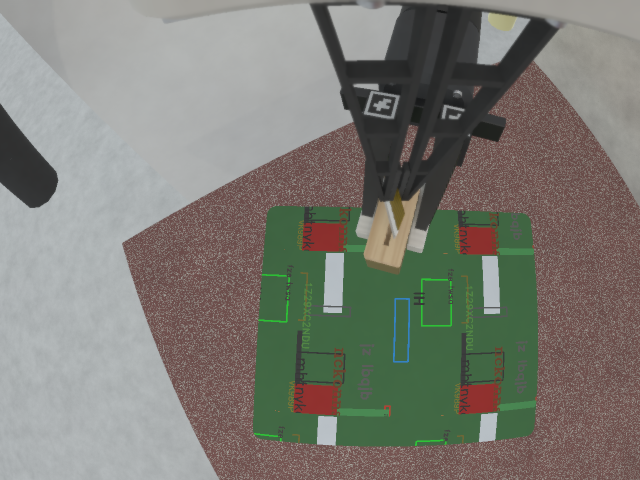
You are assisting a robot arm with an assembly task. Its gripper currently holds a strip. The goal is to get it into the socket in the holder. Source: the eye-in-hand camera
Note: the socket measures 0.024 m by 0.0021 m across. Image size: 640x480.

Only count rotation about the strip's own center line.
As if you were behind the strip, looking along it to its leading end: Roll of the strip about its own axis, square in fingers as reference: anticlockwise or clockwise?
Anticlockwise
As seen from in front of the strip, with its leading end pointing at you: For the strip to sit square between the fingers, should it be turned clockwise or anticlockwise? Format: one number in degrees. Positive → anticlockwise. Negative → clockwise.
8
